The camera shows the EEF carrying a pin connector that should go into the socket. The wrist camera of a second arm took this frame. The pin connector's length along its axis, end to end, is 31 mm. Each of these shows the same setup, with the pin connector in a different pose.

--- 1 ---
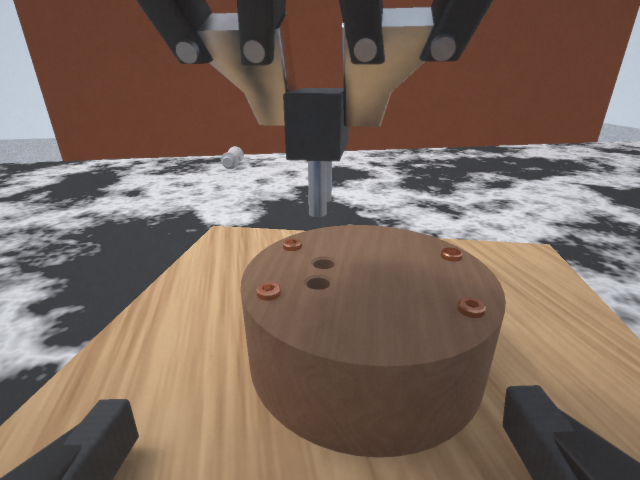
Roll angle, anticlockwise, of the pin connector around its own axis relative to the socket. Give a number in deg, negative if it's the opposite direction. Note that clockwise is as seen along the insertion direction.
0.0
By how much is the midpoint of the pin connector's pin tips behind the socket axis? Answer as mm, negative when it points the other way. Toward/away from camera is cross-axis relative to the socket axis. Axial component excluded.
0.0
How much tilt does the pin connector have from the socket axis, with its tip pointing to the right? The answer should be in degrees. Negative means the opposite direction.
0.0
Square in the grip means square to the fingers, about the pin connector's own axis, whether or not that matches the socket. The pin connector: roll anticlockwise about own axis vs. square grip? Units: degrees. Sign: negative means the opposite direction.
0.0

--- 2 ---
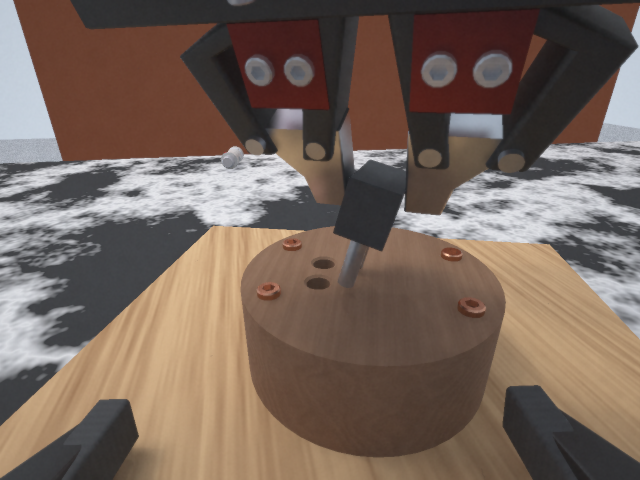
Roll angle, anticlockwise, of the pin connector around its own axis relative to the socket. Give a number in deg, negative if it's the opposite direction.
-9.6
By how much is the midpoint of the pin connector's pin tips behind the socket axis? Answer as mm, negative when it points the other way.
-5.3
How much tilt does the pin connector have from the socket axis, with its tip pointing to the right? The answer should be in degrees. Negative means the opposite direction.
-14.5
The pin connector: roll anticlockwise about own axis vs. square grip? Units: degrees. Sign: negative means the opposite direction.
0.3

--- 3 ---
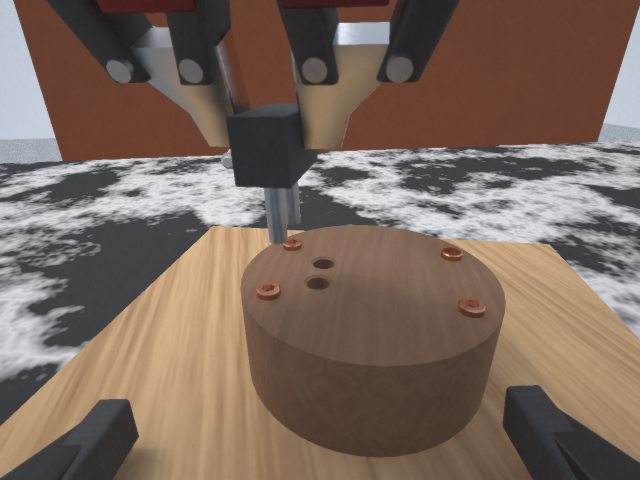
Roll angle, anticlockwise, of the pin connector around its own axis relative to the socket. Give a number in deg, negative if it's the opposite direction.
-4.4
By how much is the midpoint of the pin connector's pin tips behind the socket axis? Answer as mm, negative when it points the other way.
-8.5
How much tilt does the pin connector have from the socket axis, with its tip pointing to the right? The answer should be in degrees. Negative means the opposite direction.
1.8
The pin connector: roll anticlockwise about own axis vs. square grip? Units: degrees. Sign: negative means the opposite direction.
-4.4

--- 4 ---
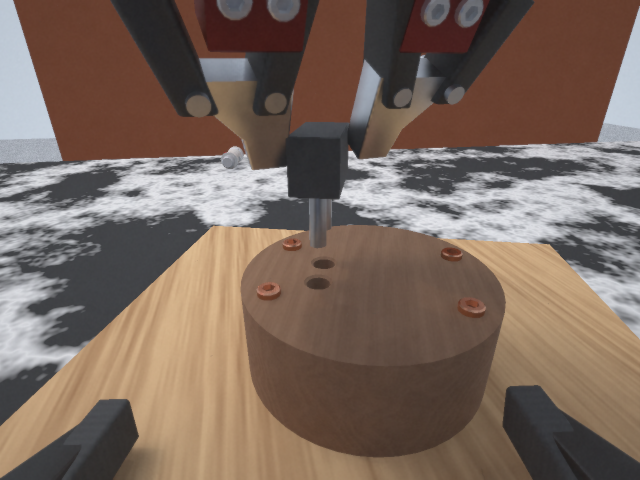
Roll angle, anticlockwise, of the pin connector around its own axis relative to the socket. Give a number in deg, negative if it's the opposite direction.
0.0
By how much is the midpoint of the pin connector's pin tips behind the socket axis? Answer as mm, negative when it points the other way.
0.3
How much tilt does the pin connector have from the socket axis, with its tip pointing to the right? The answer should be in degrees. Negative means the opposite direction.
-0.1
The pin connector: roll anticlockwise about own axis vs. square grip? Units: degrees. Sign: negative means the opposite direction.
-29.8

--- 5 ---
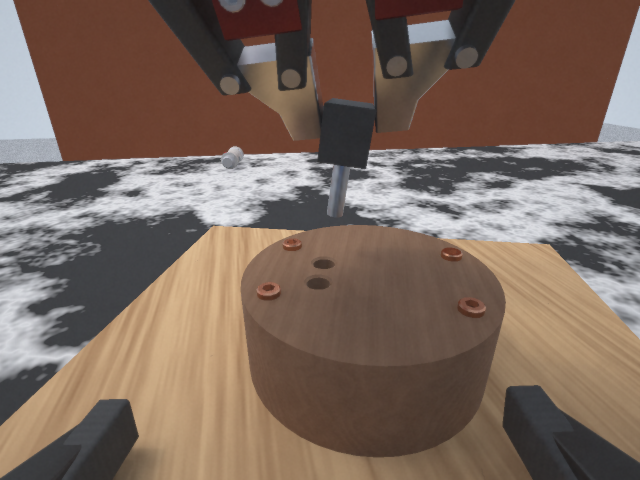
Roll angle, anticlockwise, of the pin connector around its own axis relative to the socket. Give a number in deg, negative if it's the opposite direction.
2.6
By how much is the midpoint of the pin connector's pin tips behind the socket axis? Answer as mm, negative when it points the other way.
8.2
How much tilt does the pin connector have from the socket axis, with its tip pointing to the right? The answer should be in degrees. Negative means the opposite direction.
-7.3
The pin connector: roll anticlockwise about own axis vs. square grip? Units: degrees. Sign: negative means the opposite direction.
0.4
